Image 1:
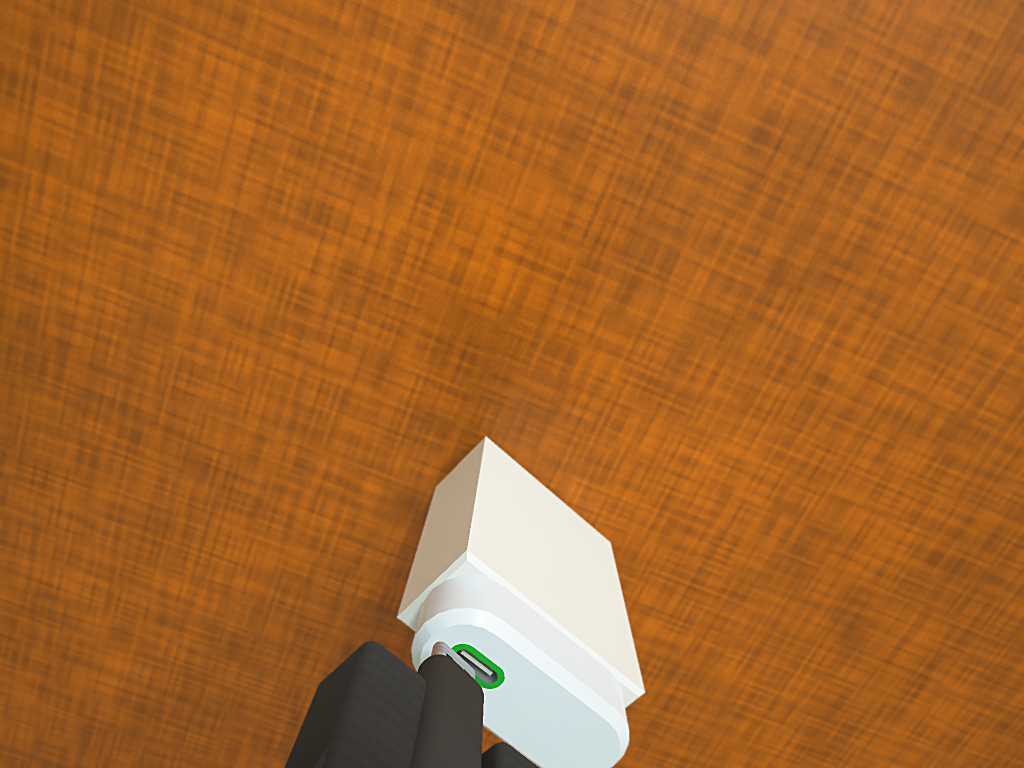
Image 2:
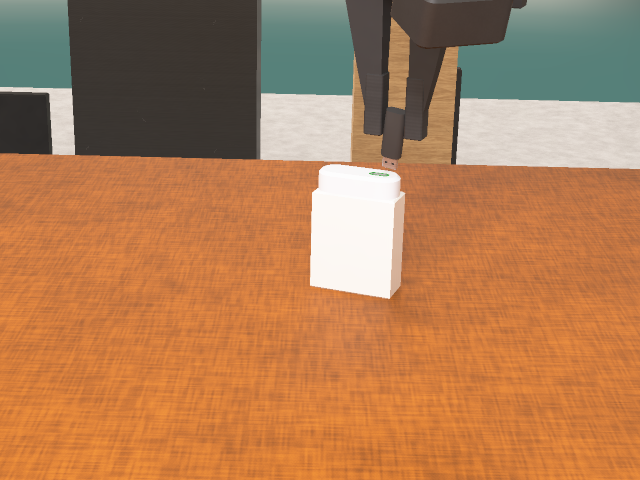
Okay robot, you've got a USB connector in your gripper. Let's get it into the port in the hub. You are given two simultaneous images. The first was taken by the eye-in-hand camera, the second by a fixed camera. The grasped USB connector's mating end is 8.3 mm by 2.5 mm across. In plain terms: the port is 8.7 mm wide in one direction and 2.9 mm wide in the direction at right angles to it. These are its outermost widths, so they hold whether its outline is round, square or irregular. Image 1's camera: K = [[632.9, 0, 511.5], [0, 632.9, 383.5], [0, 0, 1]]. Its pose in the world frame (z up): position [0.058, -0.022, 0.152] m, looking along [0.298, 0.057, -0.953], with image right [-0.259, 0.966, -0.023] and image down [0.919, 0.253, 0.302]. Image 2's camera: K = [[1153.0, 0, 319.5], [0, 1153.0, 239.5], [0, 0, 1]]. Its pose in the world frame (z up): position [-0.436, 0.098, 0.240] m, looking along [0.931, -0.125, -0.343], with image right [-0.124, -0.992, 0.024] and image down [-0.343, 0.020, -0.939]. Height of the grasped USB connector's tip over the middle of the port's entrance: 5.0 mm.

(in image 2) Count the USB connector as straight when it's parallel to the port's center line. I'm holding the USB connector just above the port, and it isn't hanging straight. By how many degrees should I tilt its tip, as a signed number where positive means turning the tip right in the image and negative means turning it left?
3.9°
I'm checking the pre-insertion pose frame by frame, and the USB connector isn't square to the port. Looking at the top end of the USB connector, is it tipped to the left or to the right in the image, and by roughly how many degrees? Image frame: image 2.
To the right, about 3.9°
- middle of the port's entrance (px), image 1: (476, 666)
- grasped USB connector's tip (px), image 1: (454, 660)
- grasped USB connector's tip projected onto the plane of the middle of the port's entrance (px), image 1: (457, 638)
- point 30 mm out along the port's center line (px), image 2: (381, 118)
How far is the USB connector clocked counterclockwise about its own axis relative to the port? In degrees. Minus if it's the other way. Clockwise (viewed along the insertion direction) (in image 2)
-1.6
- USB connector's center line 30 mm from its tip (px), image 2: (395, 116)
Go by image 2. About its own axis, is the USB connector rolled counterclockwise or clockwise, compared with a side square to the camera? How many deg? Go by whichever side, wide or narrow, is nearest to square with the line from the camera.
Can't tell exactly from this view: somewhere between 39.0° clockwise and 9.0° clockwise. A closer look or another angle would help.
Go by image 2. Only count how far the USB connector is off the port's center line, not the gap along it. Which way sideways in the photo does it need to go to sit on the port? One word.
left
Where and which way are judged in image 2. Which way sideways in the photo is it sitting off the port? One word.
right
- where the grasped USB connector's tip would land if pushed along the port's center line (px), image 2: (389, 176)
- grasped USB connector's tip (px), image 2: (389, 167)
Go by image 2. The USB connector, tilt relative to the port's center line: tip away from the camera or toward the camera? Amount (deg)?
away, 14.1°
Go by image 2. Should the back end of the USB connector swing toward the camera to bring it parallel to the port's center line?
no
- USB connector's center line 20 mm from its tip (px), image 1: (443, 739)
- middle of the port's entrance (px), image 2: (379, 174)
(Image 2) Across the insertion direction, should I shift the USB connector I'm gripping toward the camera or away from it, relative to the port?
I should shift it away from the camera.
